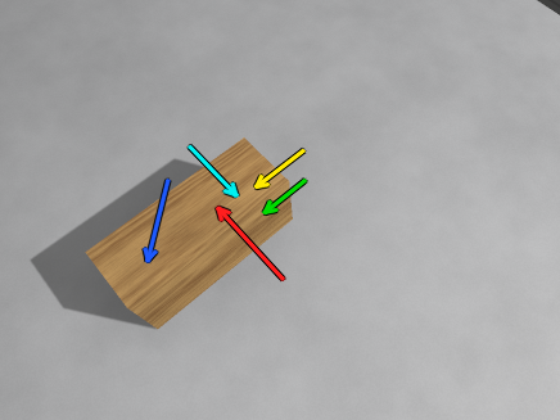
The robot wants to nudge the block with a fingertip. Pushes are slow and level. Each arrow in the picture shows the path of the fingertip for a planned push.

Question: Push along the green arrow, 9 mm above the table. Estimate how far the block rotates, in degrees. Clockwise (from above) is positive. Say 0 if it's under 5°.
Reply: 0
